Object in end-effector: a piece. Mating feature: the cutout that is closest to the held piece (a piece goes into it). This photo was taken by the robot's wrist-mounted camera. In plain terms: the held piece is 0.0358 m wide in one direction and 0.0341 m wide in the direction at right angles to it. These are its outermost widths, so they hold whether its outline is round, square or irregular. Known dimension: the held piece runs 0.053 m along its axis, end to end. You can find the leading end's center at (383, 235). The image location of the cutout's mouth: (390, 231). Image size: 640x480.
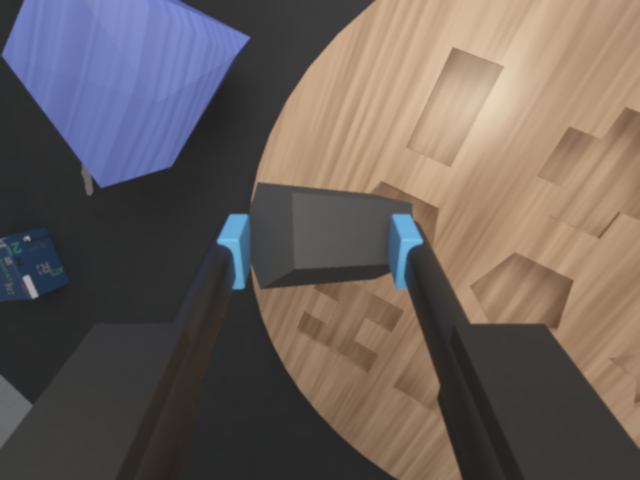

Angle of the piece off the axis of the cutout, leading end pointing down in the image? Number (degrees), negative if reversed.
12
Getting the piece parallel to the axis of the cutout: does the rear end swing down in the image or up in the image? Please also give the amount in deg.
12° down
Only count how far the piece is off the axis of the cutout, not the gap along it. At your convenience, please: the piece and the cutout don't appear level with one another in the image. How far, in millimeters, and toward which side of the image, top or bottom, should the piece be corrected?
Toward the bottom, 1.4 mm
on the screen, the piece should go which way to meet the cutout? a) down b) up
a
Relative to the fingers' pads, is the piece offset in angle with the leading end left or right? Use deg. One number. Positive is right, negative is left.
53
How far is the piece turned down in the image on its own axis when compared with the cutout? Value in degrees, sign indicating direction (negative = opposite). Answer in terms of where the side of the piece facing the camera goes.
-19
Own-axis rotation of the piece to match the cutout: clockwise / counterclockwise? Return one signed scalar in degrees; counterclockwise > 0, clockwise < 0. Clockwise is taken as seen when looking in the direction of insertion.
-19
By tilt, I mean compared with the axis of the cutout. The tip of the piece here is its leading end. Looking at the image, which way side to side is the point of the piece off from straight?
Right
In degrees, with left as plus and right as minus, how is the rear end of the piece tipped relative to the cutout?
+32°
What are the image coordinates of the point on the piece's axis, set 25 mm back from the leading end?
(335, 234)
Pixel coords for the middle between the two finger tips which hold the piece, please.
(319, 237)
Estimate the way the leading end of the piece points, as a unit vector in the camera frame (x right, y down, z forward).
[0.80, 0.00, 0.60]
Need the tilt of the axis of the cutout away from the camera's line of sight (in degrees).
22
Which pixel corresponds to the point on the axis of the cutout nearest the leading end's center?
(385, 238)
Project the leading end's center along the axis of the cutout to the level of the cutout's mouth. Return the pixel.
(389, 228)
